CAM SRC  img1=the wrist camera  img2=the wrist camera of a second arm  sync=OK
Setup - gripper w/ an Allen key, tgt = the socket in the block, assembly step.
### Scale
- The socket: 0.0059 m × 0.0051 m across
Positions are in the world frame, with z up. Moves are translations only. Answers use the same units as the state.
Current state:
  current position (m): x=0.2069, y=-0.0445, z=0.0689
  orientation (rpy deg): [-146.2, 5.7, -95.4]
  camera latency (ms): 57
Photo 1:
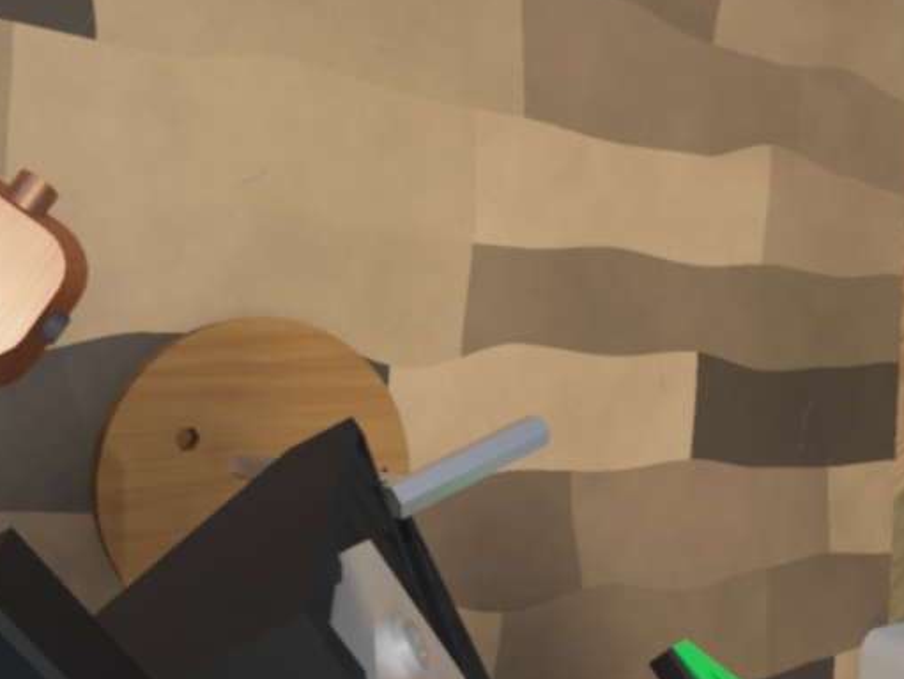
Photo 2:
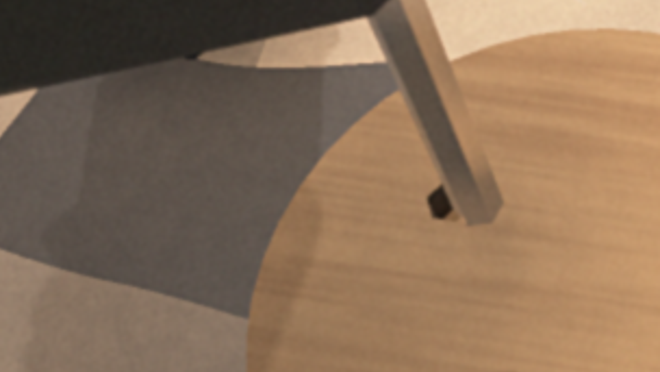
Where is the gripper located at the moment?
x=0.2069, y=-0.0445, z=0.0689

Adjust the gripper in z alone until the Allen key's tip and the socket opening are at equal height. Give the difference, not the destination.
x=0.0000, y=0.0000, z=-0.0118
